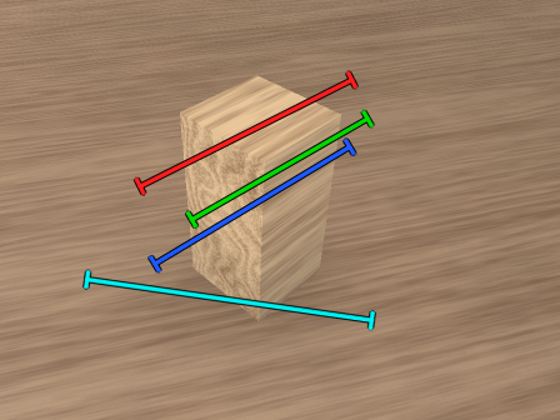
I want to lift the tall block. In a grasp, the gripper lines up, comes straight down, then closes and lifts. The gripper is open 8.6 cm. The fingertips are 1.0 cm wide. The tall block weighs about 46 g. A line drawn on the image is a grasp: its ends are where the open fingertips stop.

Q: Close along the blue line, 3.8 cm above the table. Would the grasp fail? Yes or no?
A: No
